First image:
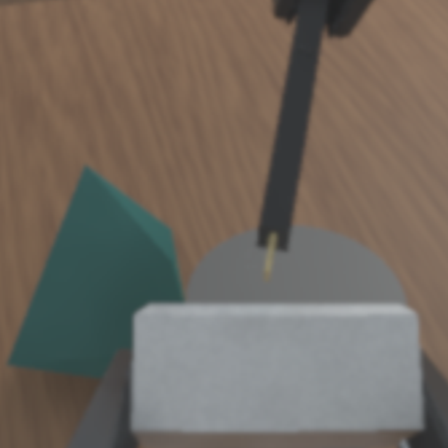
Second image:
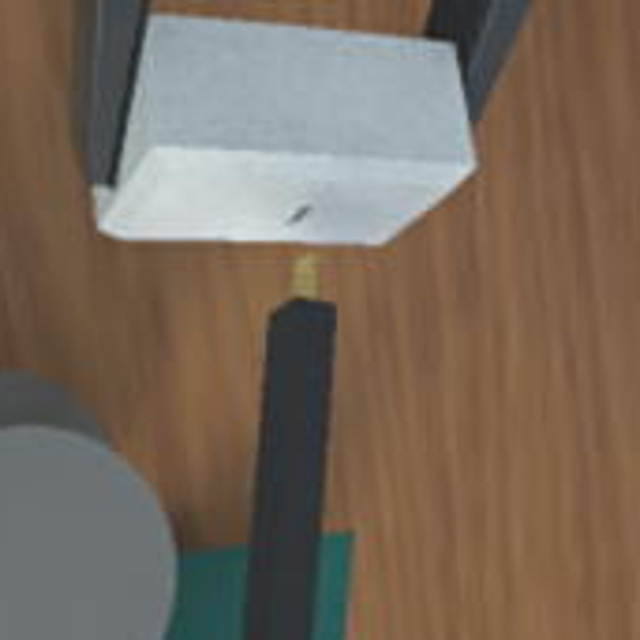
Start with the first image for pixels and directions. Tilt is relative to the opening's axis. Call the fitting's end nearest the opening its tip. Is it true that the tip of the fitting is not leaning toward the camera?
No
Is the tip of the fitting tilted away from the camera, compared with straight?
No
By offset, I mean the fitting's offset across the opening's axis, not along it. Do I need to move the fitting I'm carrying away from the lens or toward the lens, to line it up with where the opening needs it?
I need to move it away from the lens.
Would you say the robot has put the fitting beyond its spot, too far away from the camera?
No
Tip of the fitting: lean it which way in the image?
Right
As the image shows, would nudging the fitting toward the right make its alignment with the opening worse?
Yes
